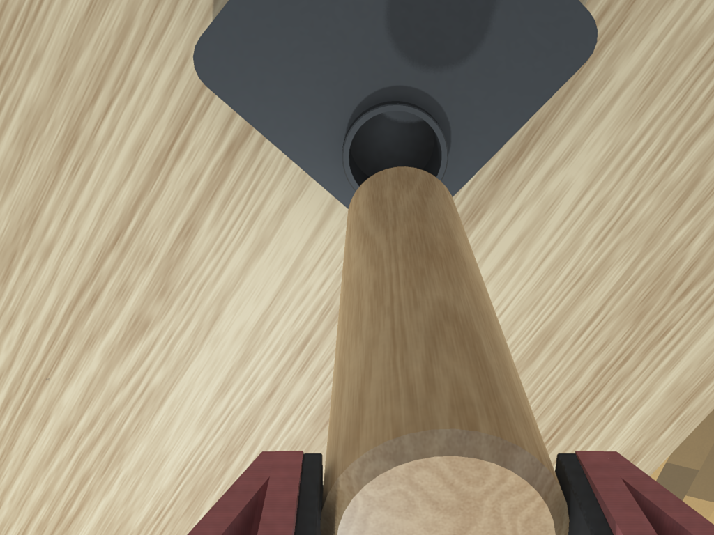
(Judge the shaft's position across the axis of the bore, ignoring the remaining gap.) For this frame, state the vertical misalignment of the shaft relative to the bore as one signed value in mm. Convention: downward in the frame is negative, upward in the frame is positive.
-6.3 mm
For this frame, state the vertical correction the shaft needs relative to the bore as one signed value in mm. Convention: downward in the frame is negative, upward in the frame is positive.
+6.3 mm
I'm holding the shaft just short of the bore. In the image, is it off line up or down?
down
